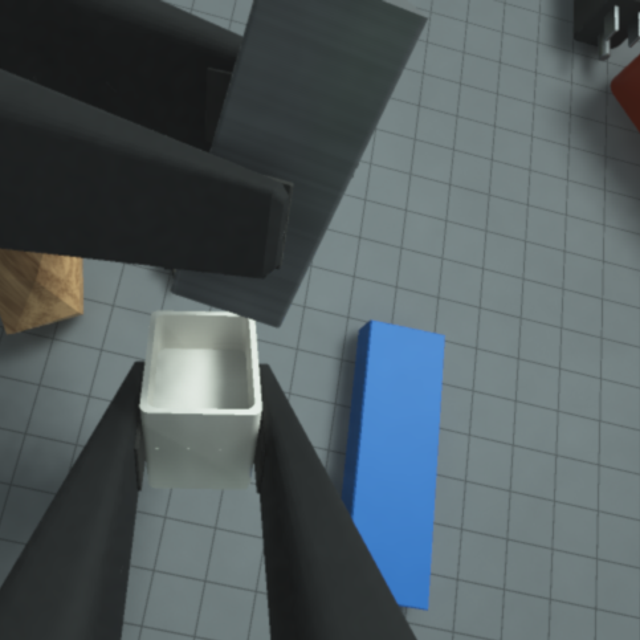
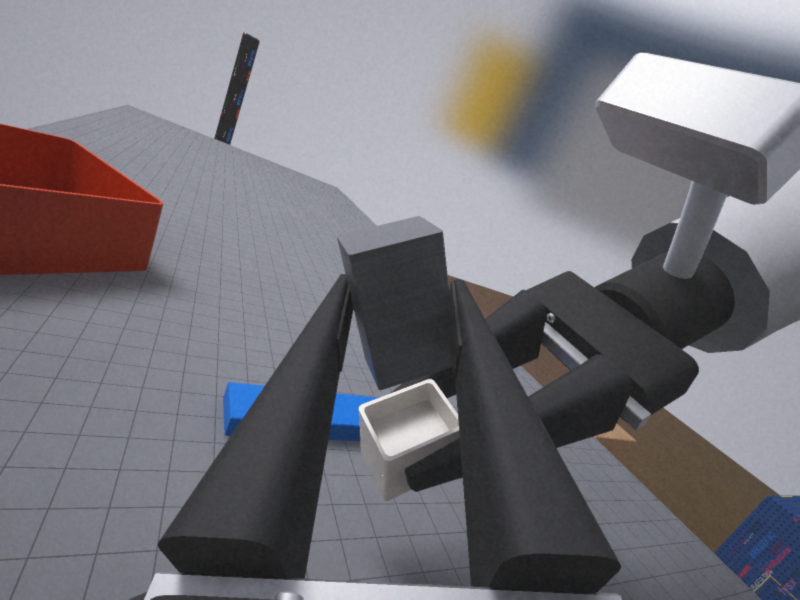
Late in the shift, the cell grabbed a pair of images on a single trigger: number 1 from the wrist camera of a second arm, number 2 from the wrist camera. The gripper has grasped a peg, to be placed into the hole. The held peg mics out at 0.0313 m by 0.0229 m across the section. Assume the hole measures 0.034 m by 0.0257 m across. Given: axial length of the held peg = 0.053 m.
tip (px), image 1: (233, 272)
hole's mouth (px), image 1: (201, 358)
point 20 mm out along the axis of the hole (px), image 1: (203, 295)
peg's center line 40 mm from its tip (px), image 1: (308, 69)
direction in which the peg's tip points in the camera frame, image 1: [-0.27, 0.69, 0.67]
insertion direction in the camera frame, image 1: [-0.01, 0.66, 0.75]
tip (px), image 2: (409, 361)
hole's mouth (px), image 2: (411, 416)
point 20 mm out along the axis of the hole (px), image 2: (413, 385)
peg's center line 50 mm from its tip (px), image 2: (388, 240)
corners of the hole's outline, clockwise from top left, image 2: (362, 407), (430, 381), (461, 425), (387, 458)
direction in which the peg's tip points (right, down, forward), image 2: [0.15, 0.88, 0.45]
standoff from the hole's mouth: 2.7 cm
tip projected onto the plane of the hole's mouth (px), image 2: (406, 404)
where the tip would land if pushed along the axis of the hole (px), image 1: (227, 361)

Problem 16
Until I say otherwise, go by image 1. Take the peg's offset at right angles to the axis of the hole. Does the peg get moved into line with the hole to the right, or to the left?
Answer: left

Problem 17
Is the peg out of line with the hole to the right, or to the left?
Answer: right

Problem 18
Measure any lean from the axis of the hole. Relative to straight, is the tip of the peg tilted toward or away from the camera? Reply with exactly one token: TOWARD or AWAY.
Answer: TOWARD

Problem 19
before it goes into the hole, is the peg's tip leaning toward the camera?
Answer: yes

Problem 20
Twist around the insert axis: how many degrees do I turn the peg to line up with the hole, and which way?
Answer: 8°, counterclockwise

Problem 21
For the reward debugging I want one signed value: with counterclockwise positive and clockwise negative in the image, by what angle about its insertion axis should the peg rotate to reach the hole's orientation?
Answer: 8°

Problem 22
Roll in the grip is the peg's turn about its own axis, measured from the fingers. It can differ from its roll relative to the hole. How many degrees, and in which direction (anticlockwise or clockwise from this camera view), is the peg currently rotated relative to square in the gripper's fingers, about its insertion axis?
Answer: 19°, anticlockwise

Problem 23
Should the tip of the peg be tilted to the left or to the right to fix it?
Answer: The tip should be tilted to the right.

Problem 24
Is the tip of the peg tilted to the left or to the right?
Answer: The tip is tilted to the left.

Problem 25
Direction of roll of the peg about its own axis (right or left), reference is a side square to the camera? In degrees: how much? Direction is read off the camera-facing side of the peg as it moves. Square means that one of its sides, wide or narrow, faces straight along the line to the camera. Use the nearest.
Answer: right, 5 degrees
